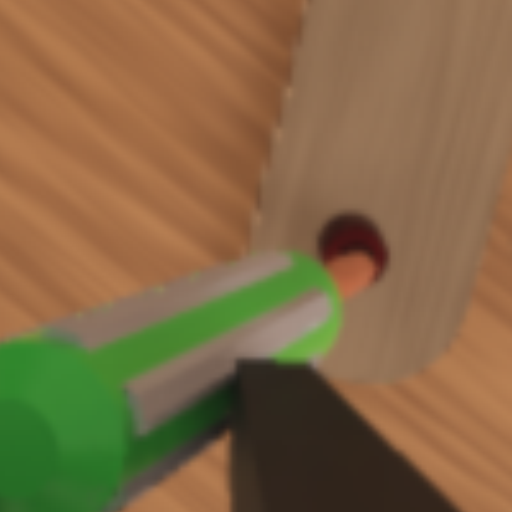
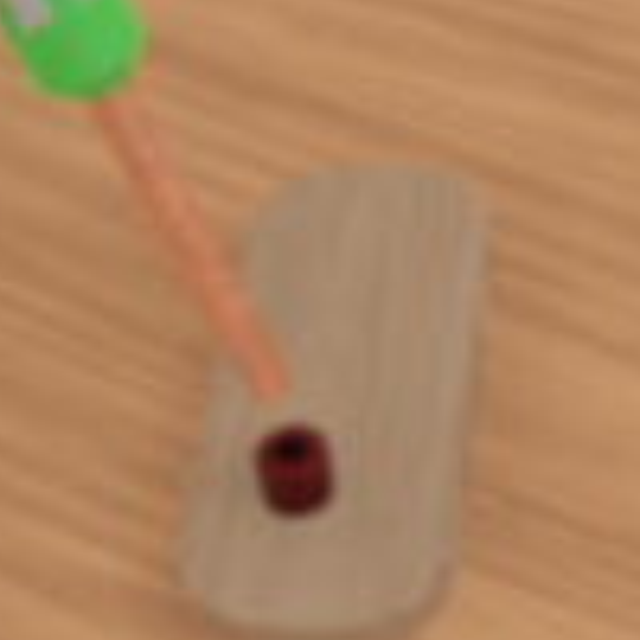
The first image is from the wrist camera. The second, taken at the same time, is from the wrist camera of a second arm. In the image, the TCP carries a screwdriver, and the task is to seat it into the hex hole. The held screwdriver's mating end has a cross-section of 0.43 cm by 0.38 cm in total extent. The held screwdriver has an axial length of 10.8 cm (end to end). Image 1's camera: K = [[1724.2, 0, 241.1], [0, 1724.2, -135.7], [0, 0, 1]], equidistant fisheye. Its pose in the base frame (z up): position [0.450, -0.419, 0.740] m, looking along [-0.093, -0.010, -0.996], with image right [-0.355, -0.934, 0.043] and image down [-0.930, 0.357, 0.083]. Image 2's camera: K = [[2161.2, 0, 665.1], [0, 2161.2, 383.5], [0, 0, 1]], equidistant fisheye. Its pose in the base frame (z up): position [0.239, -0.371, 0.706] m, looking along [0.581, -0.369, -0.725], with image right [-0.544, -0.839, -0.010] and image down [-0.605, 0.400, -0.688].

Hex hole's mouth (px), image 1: x=355, y=259
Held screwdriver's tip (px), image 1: x=358, y=269
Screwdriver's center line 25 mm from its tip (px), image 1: x=314, y=292
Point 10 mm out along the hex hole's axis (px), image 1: x=365, y=285
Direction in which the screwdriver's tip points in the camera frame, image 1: [0.24, 0.13, 0.96]
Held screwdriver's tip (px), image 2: x=274, y=391
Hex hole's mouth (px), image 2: x=290, y=450
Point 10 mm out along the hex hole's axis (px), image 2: x=276, y=382
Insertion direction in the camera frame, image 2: [0.01, 0.69, 0.73]
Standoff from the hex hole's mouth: 7.6 mm
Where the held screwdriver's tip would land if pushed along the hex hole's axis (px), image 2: x=284, y=442
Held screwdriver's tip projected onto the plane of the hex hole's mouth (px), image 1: x=351, y=249
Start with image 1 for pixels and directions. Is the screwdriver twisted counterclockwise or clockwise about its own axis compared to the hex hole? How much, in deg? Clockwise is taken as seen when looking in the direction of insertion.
Hard to tell from this view: probably between 25 deg clockwise and 11 deg counterclockwise. I'd look again from closer, or from another side.
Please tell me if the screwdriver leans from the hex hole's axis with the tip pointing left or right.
Right
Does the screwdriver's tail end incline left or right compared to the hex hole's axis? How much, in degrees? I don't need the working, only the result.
11 deg left
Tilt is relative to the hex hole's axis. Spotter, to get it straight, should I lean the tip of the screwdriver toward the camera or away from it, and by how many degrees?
Toward the camera, 17°
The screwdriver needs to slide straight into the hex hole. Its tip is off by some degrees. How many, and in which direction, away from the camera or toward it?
17 degrees, away from the camera.
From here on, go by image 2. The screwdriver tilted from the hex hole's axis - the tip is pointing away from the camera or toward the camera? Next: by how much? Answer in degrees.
14 deg toward
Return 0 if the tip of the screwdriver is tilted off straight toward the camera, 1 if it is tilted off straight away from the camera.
0
